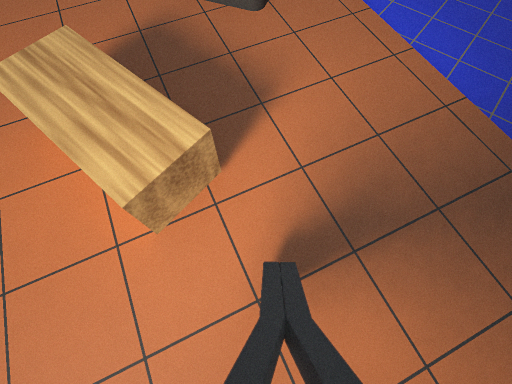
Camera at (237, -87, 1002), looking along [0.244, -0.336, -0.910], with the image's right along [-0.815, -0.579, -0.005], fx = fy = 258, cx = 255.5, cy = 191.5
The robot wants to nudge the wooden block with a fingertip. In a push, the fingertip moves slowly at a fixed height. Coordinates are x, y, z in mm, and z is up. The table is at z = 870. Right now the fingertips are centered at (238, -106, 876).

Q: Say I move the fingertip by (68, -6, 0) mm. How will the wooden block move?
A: It slides along with almost no turn.

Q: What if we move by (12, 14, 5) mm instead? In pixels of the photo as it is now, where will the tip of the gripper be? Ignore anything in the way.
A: (239, 282)

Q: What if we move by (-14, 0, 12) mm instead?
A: (309, 290)
